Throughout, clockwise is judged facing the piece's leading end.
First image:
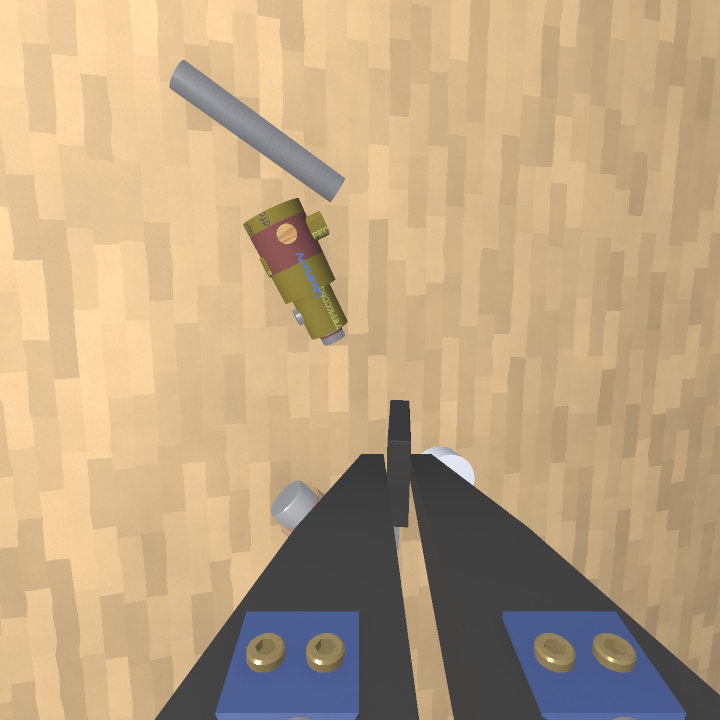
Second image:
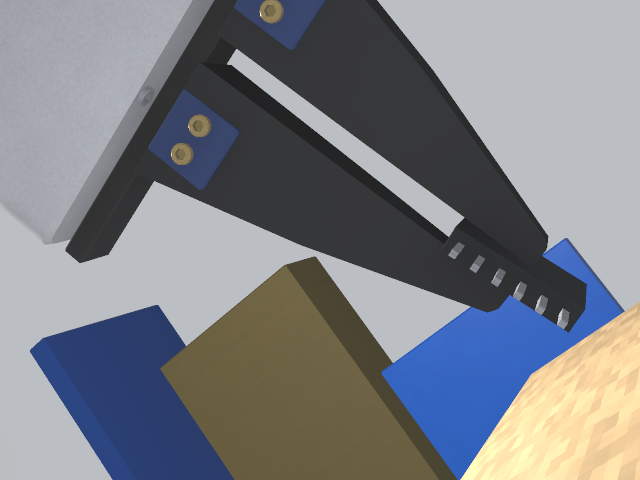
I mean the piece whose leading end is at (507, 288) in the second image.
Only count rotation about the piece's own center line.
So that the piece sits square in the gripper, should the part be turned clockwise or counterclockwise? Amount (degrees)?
5 degrees clockwise
